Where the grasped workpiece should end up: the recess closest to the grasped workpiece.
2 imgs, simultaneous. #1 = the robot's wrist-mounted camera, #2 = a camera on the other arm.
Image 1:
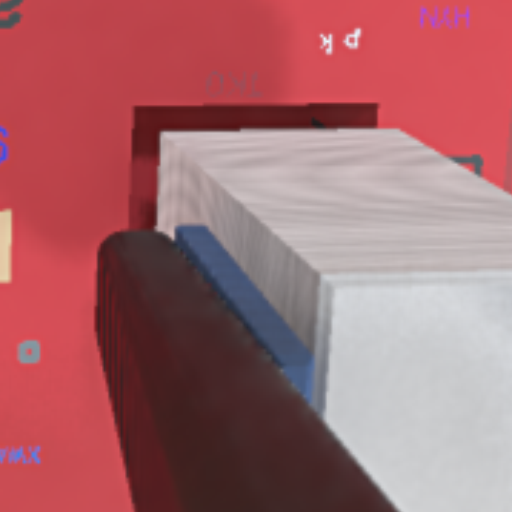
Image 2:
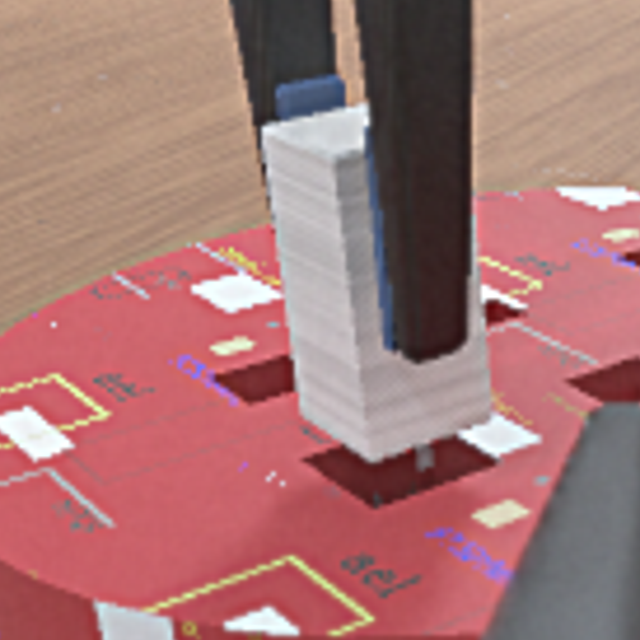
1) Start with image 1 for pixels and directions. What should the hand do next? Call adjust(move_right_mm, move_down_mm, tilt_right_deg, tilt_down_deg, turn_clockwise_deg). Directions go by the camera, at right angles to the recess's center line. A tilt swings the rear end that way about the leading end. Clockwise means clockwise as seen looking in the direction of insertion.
adjust(0.0, 0.0, 0, 0, 0)
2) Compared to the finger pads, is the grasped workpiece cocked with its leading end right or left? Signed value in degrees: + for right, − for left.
-2
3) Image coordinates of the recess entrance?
(249, 225)
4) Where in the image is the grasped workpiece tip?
(269, 243)
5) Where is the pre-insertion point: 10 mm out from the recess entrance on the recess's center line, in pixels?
(285, 259)
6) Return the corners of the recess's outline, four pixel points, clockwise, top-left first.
(133, 106), (378, 102), (359, 339), (122, 344)
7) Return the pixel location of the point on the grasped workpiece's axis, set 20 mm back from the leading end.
(354, 322)
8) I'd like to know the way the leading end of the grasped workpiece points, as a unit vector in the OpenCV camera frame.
[-0.08, -0.28, 0.96]
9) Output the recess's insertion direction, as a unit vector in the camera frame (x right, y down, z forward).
[-0.08, -0.28, 0.96]
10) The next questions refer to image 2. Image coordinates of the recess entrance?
(402, 460)
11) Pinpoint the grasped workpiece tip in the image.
(397, 421)
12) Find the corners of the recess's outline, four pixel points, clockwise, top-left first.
(299, 459), (427, 416), (505, 462), (374, 510)
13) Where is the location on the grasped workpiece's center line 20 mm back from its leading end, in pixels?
(380, 277)
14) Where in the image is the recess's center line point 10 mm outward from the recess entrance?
(394, 391)
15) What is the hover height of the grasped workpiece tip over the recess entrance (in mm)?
5.7
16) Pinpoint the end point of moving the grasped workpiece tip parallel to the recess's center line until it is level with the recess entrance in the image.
(402, 460)
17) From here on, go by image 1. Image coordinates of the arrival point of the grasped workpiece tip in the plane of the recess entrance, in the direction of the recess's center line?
(249, 225)
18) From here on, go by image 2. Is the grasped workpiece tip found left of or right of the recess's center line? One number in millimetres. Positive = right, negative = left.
0.0
